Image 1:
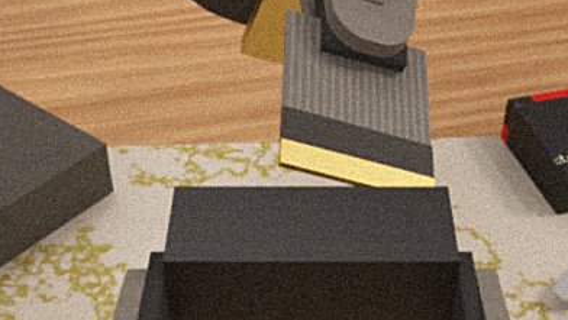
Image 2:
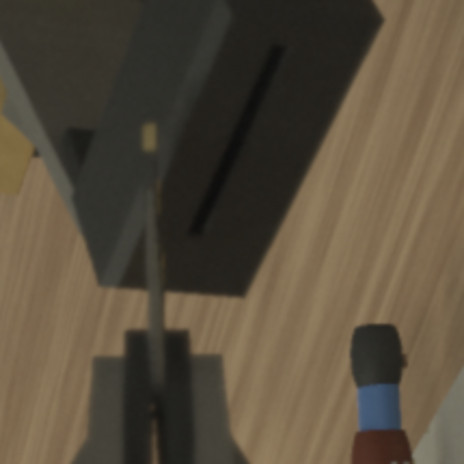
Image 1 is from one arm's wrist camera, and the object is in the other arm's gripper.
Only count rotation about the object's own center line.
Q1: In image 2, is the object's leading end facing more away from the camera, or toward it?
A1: away
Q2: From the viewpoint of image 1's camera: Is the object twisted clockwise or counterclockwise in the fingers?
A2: clockwise
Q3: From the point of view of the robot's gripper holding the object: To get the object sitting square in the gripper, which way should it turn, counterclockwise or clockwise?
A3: clockwise
